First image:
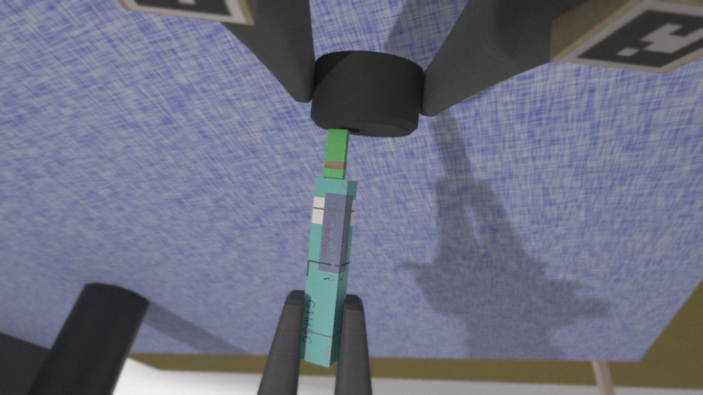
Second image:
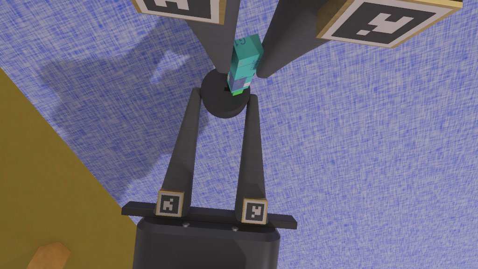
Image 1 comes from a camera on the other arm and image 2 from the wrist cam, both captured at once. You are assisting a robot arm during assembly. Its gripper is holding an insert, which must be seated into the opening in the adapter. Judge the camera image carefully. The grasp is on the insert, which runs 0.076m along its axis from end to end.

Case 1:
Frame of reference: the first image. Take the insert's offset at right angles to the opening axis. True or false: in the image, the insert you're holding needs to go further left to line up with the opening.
False
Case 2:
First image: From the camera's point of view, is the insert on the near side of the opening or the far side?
The near side.
